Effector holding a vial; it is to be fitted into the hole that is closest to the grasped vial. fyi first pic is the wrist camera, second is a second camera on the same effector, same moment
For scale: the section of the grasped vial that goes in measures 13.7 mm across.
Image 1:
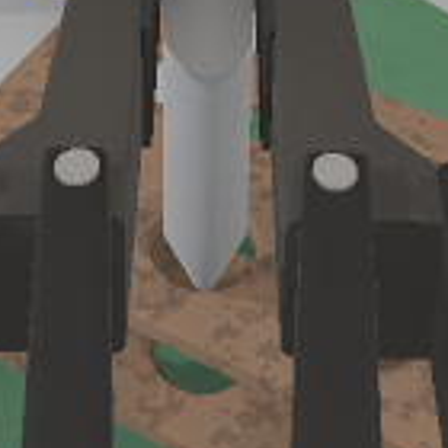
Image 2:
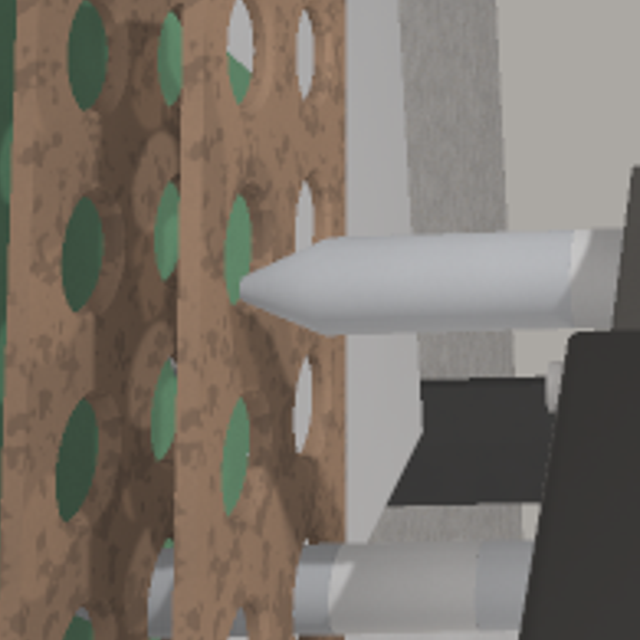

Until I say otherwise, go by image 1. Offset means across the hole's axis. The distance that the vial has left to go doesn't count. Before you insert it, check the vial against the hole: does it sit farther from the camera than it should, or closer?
Closer

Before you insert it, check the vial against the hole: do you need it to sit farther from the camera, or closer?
Farther
